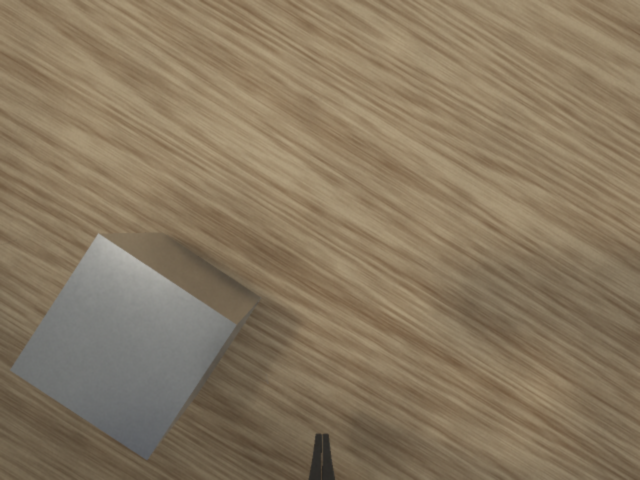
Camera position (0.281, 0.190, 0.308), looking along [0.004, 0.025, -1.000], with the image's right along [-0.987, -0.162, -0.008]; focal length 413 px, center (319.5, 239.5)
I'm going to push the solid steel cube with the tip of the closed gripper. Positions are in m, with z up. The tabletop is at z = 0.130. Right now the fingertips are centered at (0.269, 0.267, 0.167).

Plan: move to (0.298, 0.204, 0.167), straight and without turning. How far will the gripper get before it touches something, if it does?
All the way
